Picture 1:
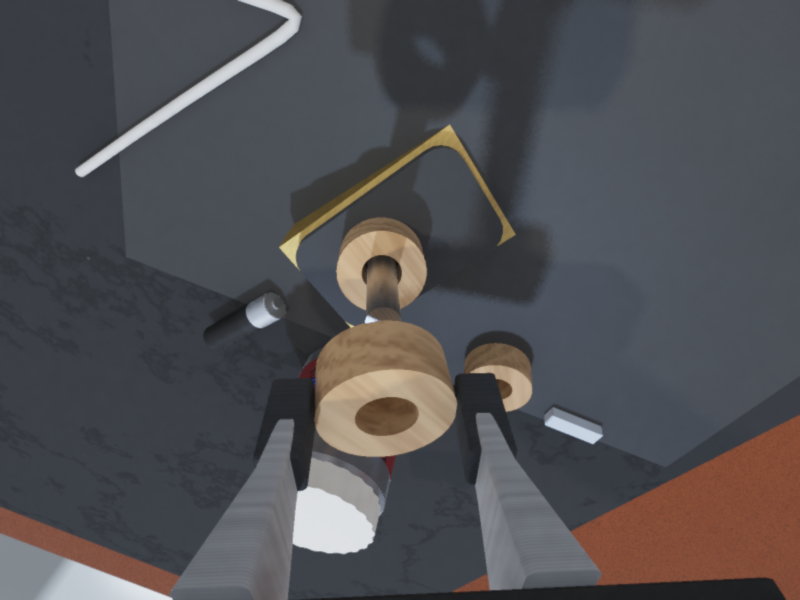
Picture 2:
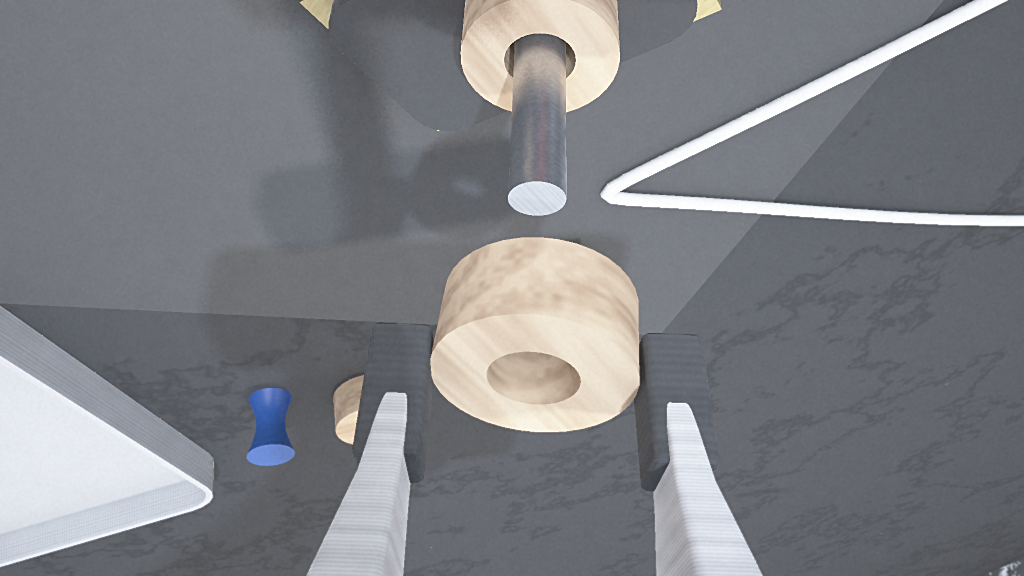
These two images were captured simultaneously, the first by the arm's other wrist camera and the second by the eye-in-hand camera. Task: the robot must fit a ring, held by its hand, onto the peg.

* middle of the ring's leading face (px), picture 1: (381, 367)
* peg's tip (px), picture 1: (383, 322)
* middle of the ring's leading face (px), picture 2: (540, 303)
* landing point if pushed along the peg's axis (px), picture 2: (542, 199)
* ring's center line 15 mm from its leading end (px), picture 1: (386, 415)
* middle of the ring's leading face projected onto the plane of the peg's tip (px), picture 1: (380, 323)
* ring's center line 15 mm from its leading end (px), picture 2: (533, 377)
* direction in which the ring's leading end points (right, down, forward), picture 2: [0.10, -0.76, 0.64]
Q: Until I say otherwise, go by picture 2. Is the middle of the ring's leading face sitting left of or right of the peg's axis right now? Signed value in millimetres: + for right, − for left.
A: 1.0
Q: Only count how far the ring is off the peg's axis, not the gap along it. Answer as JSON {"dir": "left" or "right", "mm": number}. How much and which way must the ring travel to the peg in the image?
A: {"dir": "left", "mm": 1.0}
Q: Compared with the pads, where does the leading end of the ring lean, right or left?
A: right
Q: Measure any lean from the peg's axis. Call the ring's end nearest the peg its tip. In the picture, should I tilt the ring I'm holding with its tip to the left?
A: Yes
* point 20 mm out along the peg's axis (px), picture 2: (535, 294)
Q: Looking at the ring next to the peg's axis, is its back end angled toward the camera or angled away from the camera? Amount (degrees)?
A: toward, 12 degrees
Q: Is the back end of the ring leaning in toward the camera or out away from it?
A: toward
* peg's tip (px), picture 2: (537, 199)
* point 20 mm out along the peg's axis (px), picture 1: (384, 362)
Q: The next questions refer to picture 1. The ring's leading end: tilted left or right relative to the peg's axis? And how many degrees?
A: left, 4 degrees
